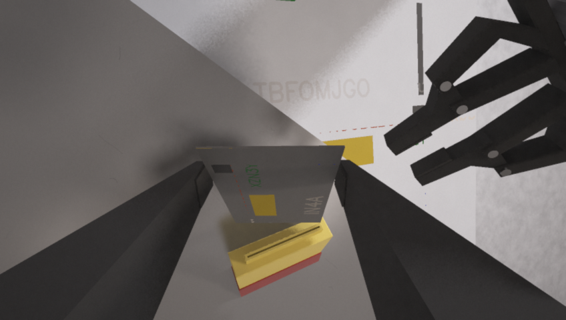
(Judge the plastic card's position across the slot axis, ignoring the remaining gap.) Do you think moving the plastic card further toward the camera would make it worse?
No

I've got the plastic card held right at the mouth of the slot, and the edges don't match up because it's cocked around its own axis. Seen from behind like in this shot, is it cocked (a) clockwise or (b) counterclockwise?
a

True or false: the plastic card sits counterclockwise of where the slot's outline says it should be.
False.

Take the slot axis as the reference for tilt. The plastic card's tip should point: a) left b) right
a

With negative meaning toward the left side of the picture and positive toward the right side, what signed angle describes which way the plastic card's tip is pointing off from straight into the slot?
+5°

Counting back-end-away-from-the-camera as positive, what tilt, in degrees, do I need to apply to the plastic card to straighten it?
4 degrees

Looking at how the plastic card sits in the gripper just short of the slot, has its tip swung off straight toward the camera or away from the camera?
Its tip has swung 4° away from the camera.

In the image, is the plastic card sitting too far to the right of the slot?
No
